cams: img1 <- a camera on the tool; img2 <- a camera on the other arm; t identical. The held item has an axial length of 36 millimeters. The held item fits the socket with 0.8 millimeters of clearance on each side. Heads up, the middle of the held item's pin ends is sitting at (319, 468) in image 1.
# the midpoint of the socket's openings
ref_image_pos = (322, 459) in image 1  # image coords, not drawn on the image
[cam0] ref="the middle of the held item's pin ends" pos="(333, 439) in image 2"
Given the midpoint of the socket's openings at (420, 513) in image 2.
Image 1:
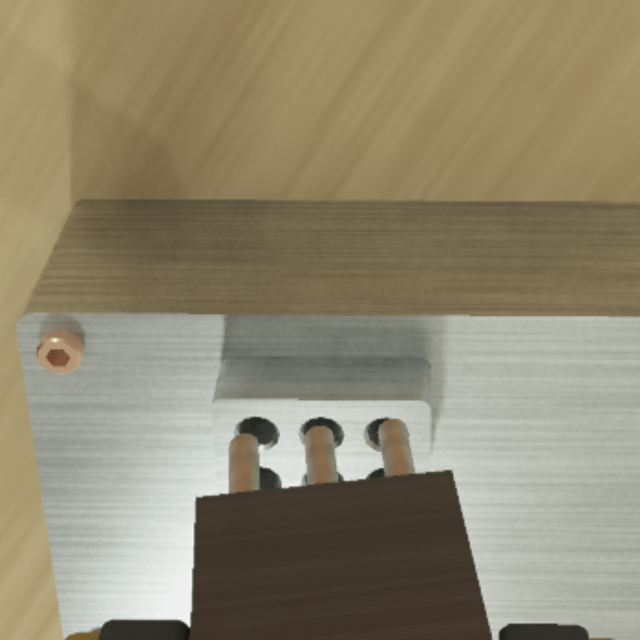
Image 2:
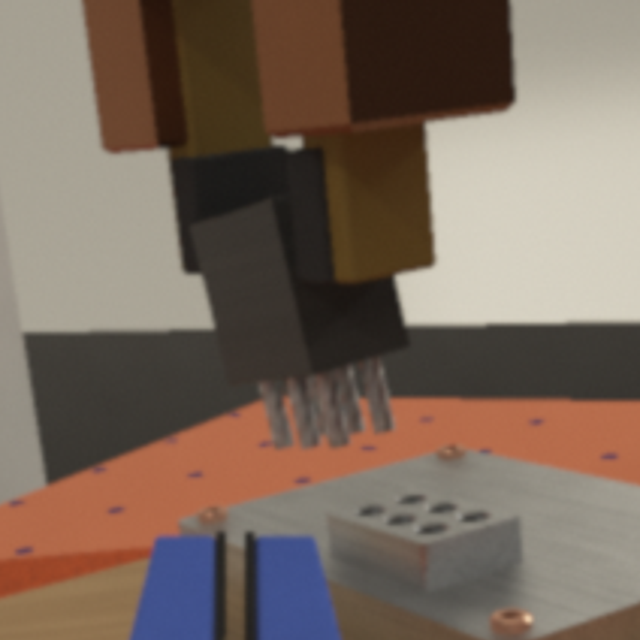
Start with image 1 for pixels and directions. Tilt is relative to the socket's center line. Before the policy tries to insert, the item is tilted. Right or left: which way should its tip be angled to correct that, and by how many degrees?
Right, 8.2 degrees
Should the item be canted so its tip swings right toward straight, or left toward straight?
Right
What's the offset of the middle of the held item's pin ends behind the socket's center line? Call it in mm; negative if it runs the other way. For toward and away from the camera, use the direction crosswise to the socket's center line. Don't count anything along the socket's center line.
-14
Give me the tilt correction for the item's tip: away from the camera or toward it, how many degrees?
Toward the camera, 4.4°
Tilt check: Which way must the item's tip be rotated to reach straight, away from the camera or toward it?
The tip must be rotated 4.4° toward the camera.
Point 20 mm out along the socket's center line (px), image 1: (308, 603)
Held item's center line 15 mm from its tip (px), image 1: (330, 581)
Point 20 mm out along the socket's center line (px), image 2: (410, 387)
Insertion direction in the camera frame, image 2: [0.11, 0.95, 0.29]
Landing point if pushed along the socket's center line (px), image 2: (342, 532)
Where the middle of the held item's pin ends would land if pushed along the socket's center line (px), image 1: (329, 372)
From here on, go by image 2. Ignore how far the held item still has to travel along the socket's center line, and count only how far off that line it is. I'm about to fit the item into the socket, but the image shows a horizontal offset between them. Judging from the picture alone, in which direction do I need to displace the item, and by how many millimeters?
Right, 12 mm.
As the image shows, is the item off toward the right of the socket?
No
